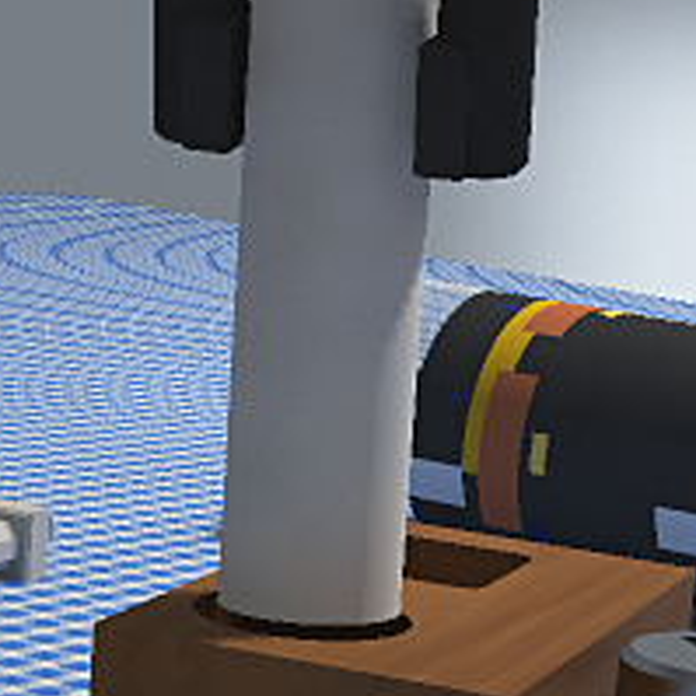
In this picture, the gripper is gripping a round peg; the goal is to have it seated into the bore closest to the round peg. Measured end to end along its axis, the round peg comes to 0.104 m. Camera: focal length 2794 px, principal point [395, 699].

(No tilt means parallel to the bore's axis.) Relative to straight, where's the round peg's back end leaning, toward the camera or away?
It's leaning away from the camera.
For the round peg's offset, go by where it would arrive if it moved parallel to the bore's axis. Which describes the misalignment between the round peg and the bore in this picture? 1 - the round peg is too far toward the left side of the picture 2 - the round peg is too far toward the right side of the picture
2
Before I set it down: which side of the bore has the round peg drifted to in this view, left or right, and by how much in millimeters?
Right, 0.8 millimeters
